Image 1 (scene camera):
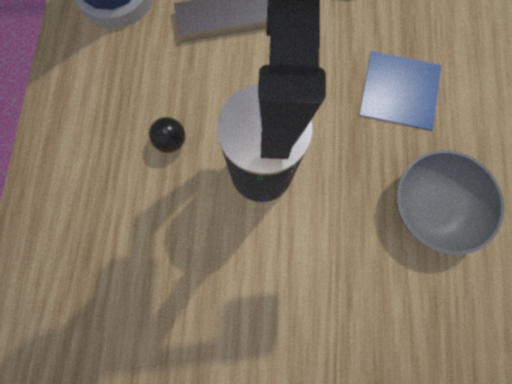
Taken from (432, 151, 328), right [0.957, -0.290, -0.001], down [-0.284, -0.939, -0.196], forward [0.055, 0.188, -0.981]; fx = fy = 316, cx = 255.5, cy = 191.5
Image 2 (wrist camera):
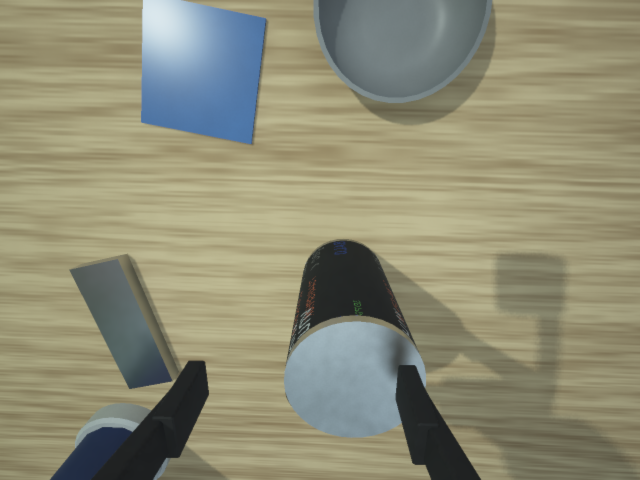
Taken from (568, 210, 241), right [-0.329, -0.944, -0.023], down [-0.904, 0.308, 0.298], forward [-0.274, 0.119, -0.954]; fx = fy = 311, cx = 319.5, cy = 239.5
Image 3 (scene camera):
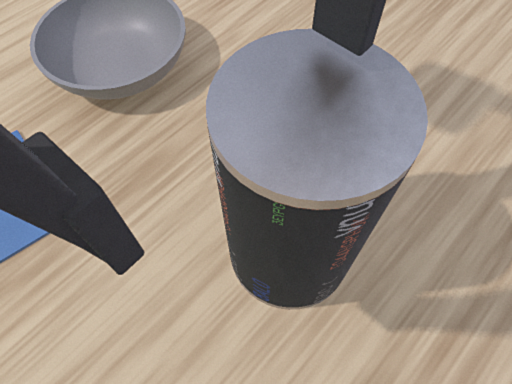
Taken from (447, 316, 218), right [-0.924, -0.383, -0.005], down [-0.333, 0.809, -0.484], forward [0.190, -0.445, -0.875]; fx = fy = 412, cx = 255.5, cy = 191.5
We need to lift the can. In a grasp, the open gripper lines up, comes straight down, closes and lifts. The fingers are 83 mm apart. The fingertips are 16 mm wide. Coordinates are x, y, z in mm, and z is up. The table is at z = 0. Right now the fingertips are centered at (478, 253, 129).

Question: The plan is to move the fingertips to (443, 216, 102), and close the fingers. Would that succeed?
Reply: No

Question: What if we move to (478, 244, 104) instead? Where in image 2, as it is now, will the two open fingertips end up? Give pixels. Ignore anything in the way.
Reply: (240, 338) and (402, 341)

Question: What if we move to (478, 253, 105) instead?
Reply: (224, 344) and (386, 347)

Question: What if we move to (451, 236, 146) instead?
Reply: (258, 448) and (464, 454)

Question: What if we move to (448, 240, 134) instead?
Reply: (257, 430) and (444, 435)

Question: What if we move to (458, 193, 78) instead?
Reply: (344, 316) and (486, 319)

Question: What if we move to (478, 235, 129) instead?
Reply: (244, 367) and (437, 371)

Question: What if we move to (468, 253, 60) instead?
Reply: (252, 315) and (378, 317)

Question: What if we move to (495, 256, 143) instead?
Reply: (166, 372) and (383, 377)
